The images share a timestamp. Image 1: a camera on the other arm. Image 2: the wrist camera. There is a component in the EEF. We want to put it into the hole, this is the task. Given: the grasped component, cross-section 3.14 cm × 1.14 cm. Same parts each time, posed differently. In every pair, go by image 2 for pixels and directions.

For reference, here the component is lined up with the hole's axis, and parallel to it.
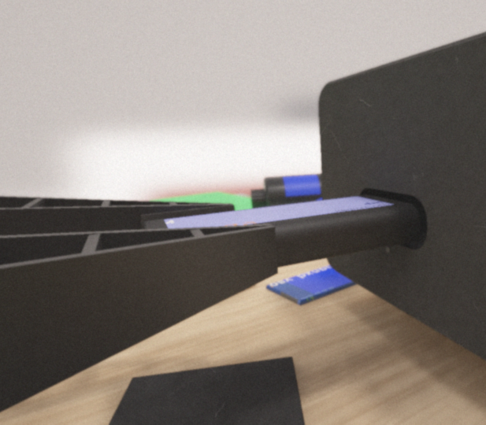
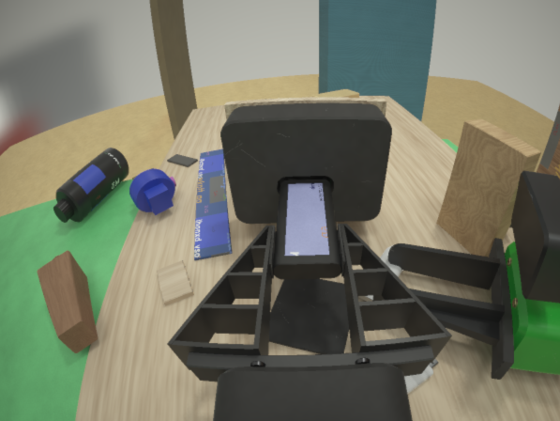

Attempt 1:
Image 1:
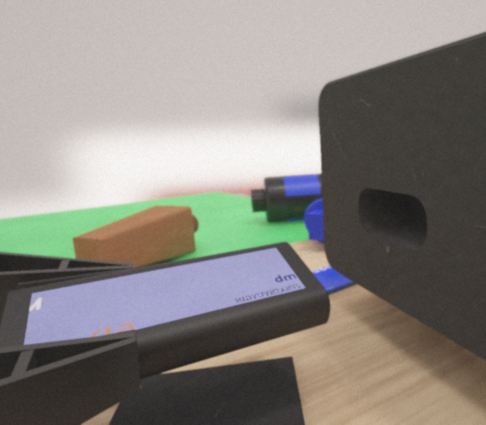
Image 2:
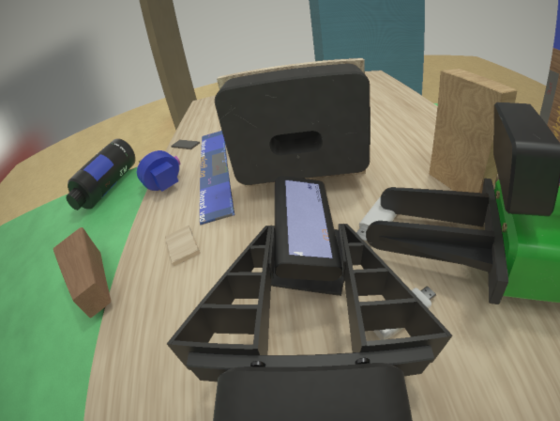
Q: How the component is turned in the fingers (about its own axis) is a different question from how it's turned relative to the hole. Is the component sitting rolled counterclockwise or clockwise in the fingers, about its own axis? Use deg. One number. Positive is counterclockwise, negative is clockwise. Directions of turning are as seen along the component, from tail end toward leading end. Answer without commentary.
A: -13

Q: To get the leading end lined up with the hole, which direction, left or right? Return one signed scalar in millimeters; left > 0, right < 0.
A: +2

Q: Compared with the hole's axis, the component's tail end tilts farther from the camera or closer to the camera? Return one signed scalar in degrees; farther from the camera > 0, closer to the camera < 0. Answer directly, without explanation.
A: 0

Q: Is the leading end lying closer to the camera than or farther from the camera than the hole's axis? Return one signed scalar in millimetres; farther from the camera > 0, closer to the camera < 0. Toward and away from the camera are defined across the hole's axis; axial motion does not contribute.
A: +15

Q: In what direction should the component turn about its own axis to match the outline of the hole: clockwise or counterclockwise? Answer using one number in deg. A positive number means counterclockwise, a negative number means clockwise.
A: +18

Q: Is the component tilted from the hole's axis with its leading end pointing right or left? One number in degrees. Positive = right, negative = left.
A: -2
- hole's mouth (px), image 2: (296, 143)
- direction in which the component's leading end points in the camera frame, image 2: [-0.10, -0.69, 0.72]

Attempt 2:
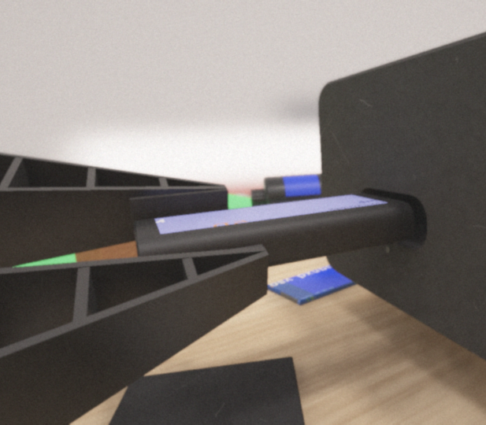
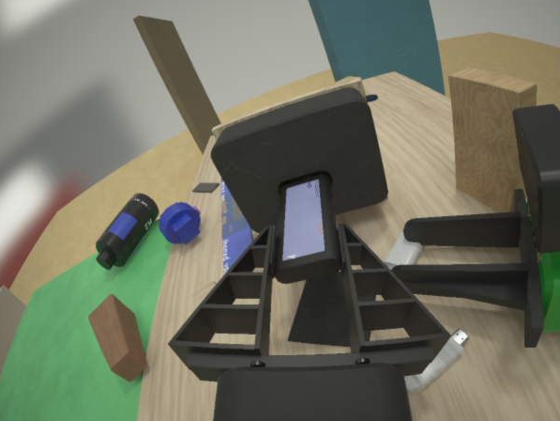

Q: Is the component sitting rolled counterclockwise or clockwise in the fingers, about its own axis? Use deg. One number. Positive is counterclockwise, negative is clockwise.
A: +17

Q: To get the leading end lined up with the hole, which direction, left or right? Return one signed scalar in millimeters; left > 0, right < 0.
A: 0

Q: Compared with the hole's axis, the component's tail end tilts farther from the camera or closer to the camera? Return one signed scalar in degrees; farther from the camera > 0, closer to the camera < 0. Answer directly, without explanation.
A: 0

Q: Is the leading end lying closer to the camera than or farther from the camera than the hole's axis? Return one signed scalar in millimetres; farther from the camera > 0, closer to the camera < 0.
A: -1

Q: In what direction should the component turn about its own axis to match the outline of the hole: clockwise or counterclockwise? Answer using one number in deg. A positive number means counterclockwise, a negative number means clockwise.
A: 0

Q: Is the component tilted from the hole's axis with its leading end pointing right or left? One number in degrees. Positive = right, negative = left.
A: 0
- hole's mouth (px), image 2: (305, 186)
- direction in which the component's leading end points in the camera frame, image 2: [-0.03, -0.67, 0.74]

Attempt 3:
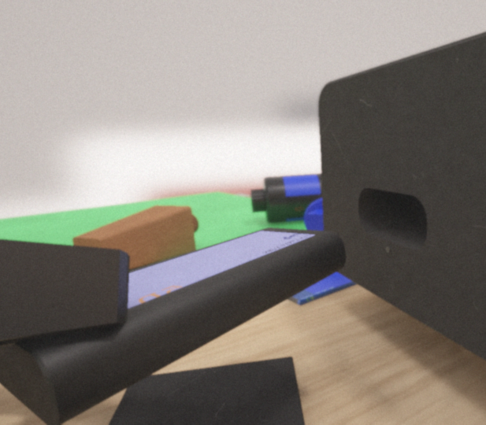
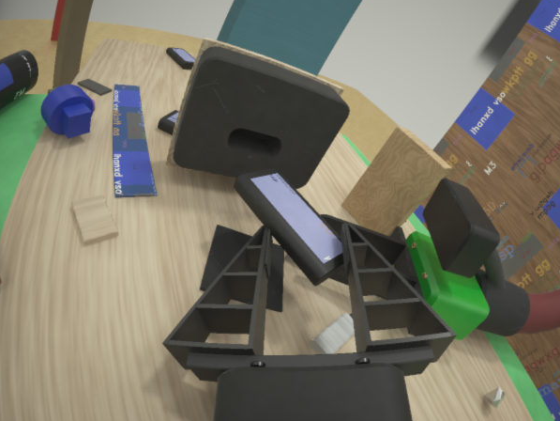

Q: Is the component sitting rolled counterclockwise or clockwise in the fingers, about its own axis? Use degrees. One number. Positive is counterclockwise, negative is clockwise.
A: -34

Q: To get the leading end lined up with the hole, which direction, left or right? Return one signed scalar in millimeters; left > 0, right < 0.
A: -5

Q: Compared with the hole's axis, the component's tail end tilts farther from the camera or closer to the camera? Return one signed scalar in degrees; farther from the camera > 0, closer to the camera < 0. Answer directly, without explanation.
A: +17

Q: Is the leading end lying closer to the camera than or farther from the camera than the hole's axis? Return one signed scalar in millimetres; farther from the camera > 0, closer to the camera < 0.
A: +4

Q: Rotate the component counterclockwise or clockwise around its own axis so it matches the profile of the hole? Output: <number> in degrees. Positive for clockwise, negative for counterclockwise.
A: +3

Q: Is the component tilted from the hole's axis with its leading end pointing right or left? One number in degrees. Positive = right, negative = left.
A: -22
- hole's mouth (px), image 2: (255, 143)
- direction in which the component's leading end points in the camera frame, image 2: [-0.64, -0.72, 0.28]

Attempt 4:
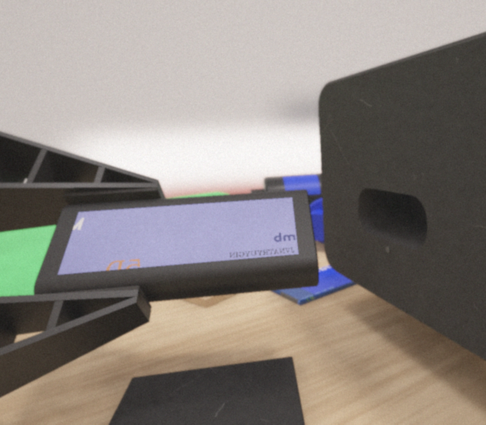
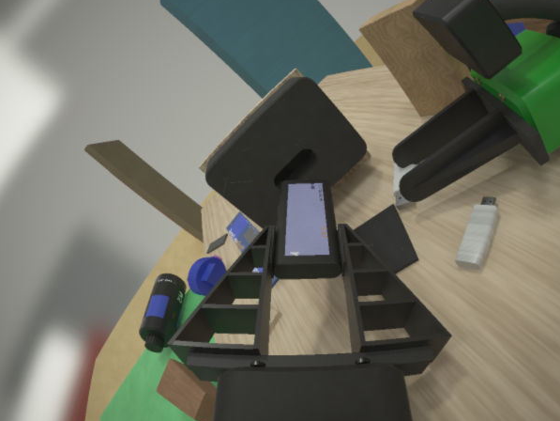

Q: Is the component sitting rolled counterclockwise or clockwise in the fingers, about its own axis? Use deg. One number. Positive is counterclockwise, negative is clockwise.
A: 0

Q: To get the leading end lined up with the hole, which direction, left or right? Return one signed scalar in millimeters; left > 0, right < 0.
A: 0

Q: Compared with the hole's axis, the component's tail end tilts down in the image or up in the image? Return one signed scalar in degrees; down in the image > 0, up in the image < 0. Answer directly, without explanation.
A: +13

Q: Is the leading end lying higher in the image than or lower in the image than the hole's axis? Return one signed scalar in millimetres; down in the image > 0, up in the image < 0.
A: +3

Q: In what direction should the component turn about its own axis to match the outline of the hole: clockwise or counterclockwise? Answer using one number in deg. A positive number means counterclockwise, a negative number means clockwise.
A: +40

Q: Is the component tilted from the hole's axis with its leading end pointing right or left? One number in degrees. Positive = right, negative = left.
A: +14
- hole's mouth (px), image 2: (296, 170)
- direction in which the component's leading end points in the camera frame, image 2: [-0.03, -0.67, 0.75]
